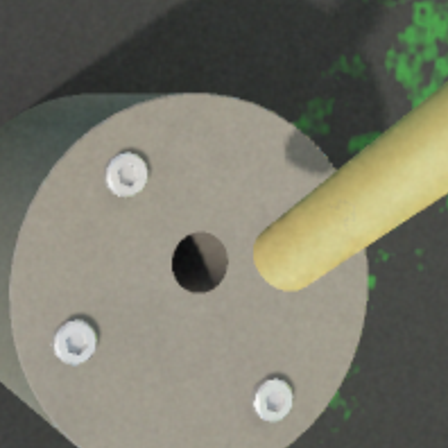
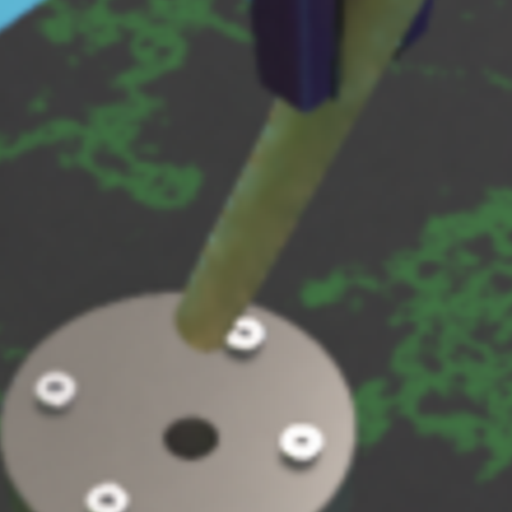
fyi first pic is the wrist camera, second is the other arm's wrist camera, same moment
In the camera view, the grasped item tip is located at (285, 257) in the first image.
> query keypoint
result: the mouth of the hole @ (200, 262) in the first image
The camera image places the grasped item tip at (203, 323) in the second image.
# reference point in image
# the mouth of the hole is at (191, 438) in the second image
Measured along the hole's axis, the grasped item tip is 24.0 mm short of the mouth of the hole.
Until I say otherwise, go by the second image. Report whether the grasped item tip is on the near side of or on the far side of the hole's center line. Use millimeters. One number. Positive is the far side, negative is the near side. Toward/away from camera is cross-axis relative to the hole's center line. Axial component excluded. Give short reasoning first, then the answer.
The second image: tip at (203, 323), hole at (191, 438)
The first image: tip at (285, 257), hole at (200, 262)
Let g be the gap along the axis, d the offset away from the second image's camera, and s the offset to the right in the second image
s ≈ 2.4 mm
In the second image it looks 14.6 mm out along the axis: 0.69 g + 0.72 d = 14.6
In the first image it looks -3.5 mm across the axis (down is positive): 0.94 d - 0.34 s = -3.5
Solving: g = 24.1 mm, d = -2.9 mm
=> -2.9
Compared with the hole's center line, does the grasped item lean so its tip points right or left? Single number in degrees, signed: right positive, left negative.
-16
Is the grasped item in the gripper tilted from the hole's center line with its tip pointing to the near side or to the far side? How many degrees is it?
20° to the far side
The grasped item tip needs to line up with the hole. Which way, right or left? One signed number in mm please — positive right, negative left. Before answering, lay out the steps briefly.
Tip at (203, 323), hole at (191, 438)
Gap along the axis ≈ 24.0 mm
Pushed straight in, it lands at (207, 452)
Its miss has a component of 16.2 px right
Scale that way ≈ 6.63 px/mm
Offset = 16.2 / 6.63 = 2.4 mm
=> -2.4
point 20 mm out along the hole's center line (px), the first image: (270, 284)
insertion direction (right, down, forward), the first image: [-0.28, 0.00, 0.96]
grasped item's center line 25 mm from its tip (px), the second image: (256, 222)
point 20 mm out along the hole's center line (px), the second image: (185, 332)
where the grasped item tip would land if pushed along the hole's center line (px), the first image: (198, 235)
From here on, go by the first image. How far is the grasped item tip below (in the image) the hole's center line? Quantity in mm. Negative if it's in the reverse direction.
-3.6
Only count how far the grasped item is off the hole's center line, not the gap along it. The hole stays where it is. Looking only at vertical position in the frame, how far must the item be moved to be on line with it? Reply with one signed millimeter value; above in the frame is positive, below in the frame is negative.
-3.6 mm
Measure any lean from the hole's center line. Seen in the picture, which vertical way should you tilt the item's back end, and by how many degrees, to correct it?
Down, 24°
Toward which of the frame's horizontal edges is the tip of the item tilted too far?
Toward the bottom edge
